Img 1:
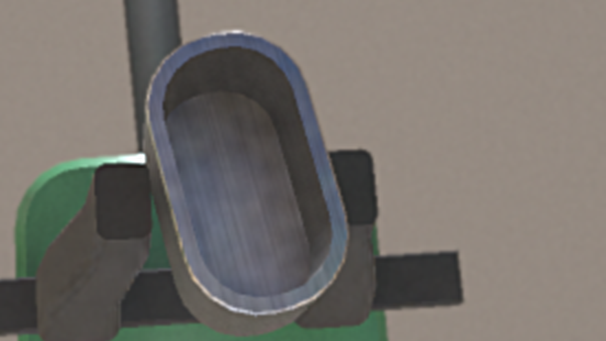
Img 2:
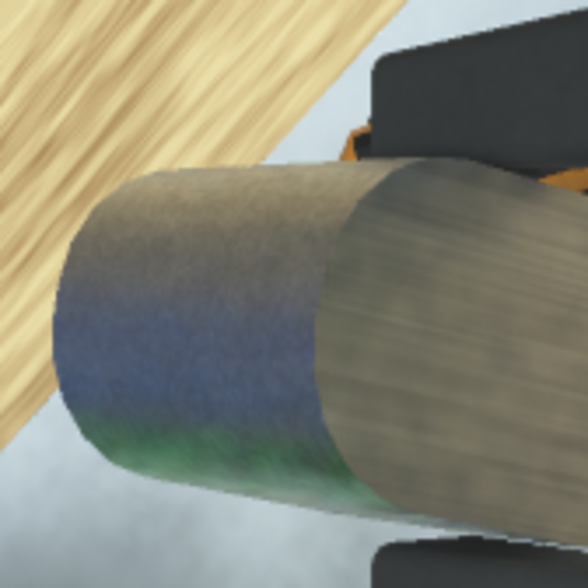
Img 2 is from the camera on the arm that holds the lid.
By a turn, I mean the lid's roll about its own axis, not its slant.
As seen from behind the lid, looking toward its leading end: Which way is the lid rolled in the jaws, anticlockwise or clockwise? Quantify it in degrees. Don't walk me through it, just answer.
11° clockwise

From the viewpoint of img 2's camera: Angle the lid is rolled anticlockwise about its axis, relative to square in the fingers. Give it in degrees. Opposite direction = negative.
-11
